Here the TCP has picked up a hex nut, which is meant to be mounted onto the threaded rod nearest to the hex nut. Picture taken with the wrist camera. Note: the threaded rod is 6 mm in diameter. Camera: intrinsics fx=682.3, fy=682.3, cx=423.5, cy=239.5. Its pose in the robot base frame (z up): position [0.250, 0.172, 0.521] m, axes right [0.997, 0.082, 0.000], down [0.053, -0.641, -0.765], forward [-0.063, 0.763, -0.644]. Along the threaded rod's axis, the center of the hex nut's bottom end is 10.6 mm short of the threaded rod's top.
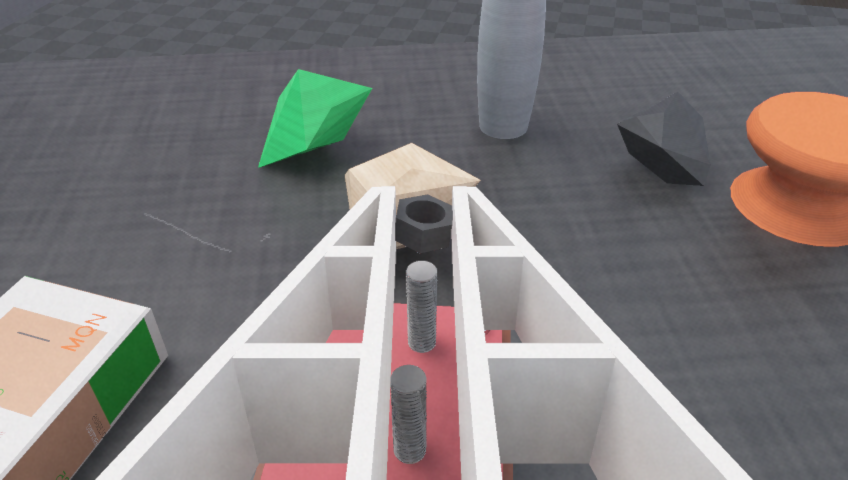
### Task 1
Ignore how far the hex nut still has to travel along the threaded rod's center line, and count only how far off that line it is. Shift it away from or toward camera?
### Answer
Away
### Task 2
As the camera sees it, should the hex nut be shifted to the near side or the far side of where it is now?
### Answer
the far side
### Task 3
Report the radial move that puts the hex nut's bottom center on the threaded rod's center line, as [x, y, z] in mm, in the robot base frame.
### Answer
[-0.3, 2.3, 0.0]
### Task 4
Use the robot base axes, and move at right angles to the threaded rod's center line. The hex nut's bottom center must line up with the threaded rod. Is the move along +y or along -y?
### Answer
+y
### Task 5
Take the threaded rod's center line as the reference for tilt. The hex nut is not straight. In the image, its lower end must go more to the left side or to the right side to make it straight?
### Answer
right
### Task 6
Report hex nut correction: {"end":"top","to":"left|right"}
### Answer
{"end":"top","to":"left"}
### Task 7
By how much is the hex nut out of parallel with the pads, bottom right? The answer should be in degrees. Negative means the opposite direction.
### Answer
-6
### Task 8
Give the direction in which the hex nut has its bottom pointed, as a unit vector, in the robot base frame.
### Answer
[-0.10, -0.06, -0.99]
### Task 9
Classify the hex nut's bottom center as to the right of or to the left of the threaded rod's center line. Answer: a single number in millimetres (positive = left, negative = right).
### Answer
-0.1
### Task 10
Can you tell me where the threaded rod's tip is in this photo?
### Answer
(421, 270)
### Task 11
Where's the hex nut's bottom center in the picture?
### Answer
(422, 235)
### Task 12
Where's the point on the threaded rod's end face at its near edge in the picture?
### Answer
(421, 281)
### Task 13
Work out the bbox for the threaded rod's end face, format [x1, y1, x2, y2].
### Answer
[406, 260, 437, 281]
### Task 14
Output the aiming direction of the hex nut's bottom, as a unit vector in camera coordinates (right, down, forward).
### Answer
[-0.10, 0.79, 0.60]
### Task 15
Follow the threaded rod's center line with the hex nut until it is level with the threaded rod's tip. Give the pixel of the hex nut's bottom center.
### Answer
(422, 279)
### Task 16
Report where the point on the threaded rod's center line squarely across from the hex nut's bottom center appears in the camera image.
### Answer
(421, 227)
